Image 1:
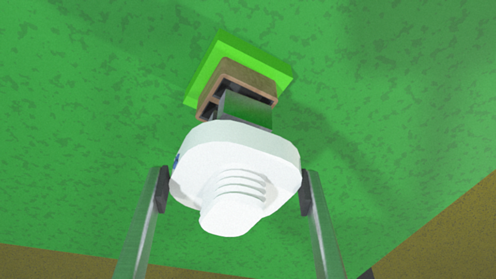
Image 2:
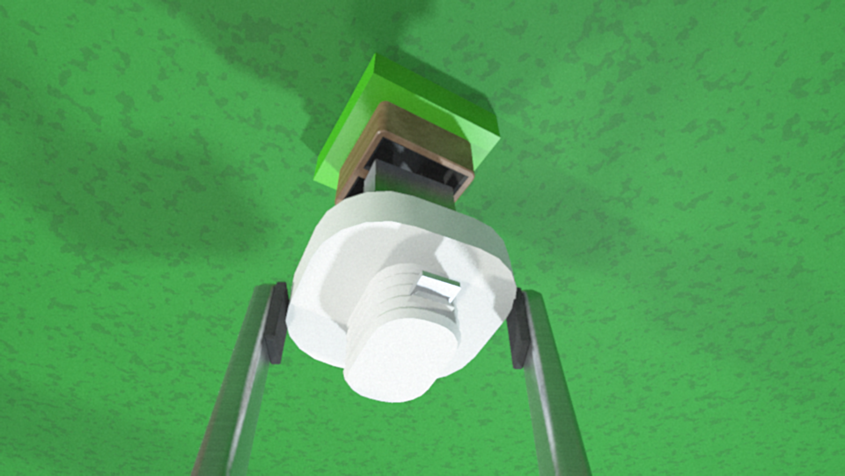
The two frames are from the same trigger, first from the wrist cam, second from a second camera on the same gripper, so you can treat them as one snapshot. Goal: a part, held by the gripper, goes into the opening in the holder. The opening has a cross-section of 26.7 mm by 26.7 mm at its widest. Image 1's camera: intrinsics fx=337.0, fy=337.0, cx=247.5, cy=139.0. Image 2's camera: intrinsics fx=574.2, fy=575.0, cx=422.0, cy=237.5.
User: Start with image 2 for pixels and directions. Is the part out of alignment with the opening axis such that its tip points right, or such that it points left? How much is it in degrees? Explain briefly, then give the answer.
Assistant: Tip at (397, 202)
50 mm back along its center line: (400, 332)
If it were straight, that would be at (392, 341)
The difference has a component of 7.8 px right
At about 4.33 px/mm, that's 7.8 / 4.33 = 1.8 mm
Its tail end leans asin(1.8 / 50) = 2° that way, so its tip points left
Answer: Left, 2°
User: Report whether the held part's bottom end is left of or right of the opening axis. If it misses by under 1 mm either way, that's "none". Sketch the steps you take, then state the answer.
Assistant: Tip at (397, 202), opening at (403, 190)
Gap along the axis ≈ 4.1 mm
Pushed straight in, it lands at (397, 193)
Its miss has a component of 5.3 px left
Scale that way ≈ 3.33 px/mm
Offset = 5.3 / 3.33 = 1.6 mm
Answer: Left
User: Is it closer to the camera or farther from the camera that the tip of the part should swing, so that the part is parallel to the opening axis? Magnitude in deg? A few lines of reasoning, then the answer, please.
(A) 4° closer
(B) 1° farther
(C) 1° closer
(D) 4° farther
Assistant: Tip at (397, 202)
50 mm back along its center line: (400, 332)
If it were straight, that would be at (392, 341)
The difference has a component of 9.1 px closer to the camera
At about 2.6 px/mm, that's 9.1 / 2.6 = 3.5 mm
Its tail end leans asin(3.5 / 50) = 4° that way, so its tip points farther from the camera
Answer: A
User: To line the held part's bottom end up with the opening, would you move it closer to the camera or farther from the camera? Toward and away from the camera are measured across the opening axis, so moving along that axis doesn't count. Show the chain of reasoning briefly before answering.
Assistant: Image 2: tip at (397, 202), opening at (403, 190)
Image 1: tip at (238, 113), opening at (235, 109)
Let g be the gap along the axis, d the offset away from image 2's camera, and s the offset to the right in image 2
s ≈ -1.6 mm
In image 2 it looks 3.5 mm out along the axis: 0.63 g + 0.78 d + 0.01 s = 3.5
In image 1 it looks 1.6 mm out along the axis: 0.63 g - 0.78 d = 1.6
Solving: g = 4.1 mm, d = 1.2 mm
Answer: Closer
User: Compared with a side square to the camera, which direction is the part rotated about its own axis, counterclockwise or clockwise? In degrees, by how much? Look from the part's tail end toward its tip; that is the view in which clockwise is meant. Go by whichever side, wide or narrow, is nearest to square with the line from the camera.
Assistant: Clockwise, 25°
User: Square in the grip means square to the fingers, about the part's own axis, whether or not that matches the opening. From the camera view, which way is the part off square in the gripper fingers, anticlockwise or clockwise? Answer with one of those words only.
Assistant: clockwise
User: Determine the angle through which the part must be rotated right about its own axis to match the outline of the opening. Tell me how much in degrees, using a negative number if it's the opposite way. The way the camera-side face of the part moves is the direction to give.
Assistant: 4
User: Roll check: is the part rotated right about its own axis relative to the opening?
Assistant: No
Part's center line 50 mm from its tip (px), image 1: (232, 199)
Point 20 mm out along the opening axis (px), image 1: (235, 136)
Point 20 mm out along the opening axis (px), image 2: (402, 237)
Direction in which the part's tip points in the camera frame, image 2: [-0.05, -0.64, 0.77]
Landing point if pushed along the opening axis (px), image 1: (239, 107)
